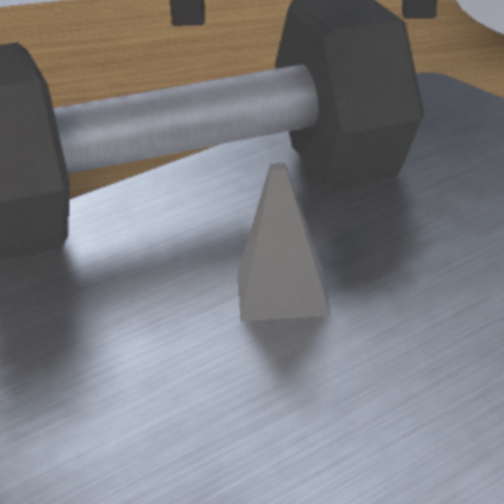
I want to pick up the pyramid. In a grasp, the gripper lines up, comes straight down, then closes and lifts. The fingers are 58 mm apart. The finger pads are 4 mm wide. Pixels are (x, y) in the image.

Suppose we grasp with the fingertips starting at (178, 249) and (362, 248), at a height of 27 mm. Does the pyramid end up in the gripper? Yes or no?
No
